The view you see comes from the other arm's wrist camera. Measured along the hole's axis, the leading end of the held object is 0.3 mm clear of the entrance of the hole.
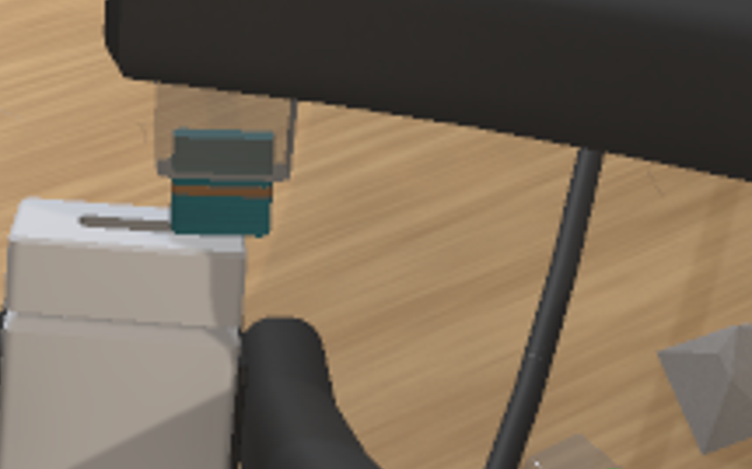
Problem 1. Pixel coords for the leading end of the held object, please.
(219, 230)
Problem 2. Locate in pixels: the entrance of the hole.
(129, 224)
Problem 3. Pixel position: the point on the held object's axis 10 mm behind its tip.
(224, 112)
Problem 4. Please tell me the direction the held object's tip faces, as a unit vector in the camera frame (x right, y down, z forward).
[-0.04, 0.98, 0.20]
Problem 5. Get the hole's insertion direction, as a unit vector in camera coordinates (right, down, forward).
[-0.08, 0.98, 0.20]
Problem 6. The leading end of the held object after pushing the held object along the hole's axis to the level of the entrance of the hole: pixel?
(219, 234)
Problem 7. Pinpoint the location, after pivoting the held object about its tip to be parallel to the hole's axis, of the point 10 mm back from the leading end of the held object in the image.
(229, 113)
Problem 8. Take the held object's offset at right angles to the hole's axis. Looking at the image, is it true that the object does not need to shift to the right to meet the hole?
Yes
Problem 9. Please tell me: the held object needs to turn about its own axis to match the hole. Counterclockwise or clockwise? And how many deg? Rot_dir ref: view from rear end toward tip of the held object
Clockwise, 1 deg
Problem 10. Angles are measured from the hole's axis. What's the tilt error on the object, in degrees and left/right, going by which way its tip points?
2° right
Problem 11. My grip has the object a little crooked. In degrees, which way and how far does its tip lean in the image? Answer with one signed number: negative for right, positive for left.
-2°
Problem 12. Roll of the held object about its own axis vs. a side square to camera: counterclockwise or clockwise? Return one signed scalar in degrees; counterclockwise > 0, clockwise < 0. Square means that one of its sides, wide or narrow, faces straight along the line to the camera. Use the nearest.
3
